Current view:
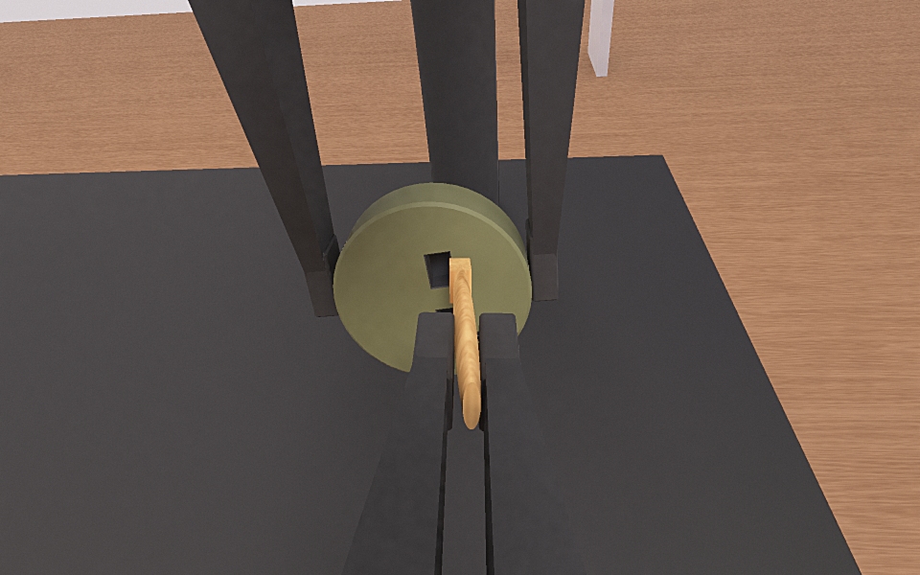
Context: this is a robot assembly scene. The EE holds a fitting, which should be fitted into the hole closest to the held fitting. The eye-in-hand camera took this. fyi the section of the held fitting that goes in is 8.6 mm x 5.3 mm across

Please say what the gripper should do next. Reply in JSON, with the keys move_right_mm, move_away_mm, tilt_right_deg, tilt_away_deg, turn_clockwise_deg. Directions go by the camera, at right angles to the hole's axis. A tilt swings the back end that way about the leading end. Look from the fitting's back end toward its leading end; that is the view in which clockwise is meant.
{"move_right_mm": -5.0, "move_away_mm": 0.7, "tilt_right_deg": -3, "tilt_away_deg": 5, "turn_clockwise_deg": -10}
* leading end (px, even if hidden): (459, 272)
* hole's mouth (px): (440, 270)
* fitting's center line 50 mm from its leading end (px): (468, 374)
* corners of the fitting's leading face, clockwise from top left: (450, 258), (468, 258), (468, 285), (450, 285)
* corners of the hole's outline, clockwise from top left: (424, 255), (449, 252), (455, 285), (431, 288)
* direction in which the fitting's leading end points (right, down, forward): [-0.04, -0.40, 0.92]
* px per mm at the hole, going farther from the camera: 3.4
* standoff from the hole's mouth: 1 mm
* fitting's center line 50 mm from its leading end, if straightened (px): (452, 392)
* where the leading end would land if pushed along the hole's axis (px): (459, 269)
